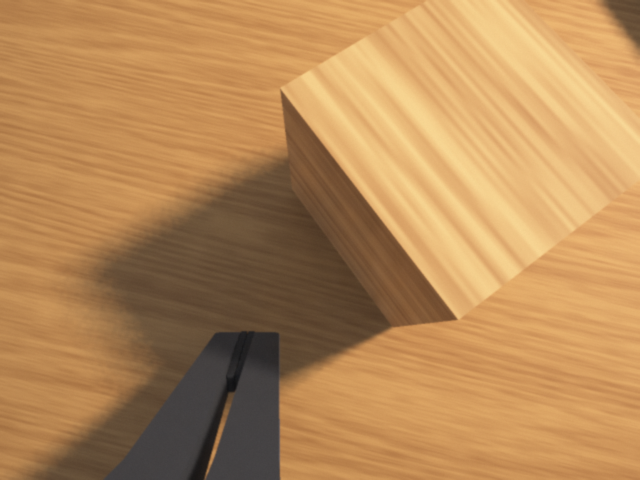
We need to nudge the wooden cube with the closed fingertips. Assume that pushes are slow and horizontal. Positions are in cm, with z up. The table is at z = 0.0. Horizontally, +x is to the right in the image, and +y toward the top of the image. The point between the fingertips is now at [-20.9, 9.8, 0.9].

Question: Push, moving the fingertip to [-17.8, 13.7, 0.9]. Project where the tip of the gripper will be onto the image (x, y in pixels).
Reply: [355, 209]

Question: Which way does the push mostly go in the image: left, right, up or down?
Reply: up

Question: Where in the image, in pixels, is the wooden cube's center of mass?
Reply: [432, 176]

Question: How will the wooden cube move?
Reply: It slides, and turns clockwise by about 10° (seen from above).
